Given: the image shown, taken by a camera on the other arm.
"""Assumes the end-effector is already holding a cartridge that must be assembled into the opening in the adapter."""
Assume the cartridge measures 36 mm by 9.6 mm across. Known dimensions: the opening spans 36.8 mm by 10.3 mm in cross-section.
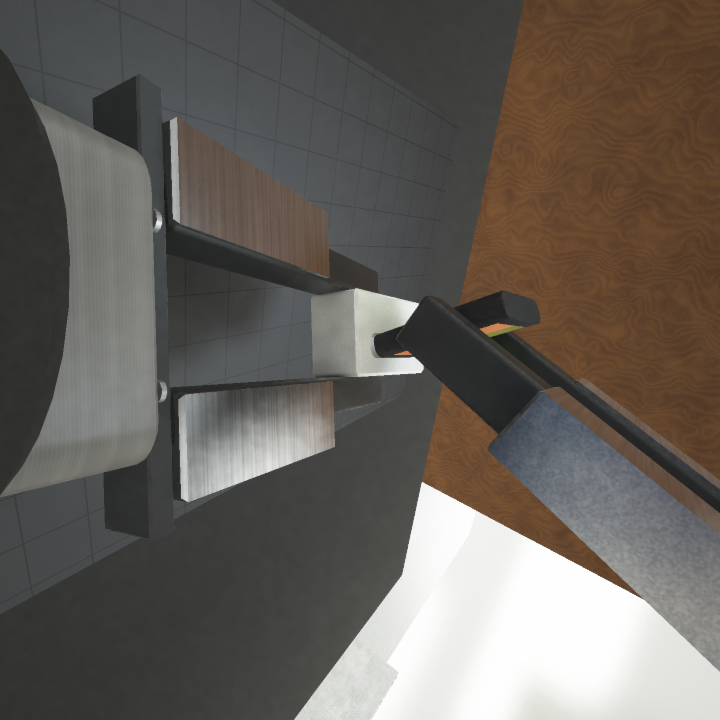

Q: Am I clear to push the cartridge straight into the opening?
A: No. Swing the cartridge's tail end 12° down in the image and 5° farther from the camera, pivoting on its leading end. Shift the cartridge 2.3 mm farther from the camera. Then guide it straight in.
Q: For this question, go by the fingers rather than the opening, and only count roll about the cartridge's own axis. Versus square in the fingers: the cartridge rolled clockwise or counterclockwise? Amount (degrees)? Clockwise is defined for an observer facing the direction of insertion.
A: 1° clockwise
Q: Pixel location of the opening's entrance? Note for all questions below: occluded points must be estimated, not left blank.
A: (393, 346)
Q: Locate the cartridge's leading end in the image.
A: (399, 346)
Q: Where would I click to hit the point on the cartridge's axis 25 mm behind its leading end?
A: (452, 330)
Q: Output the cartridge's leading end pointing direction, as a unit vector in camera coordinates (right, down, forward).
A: [-0.74, 0.22, 0.64]
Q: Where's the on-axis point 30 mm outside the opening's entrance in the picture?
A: (459, 342)
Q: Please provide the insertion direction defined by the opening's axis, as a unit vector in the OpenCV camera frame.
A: [-0.81, 0.03, 0.58]
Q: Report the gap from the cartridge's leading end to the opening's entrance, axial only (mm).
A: 4.4
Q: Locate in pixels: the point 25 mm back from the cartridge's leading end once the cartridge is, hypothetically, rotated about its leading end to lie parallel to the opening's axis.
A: (456, 343)
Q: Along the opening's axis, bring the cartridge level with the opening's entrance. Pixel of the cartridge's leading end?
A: (390, 347)
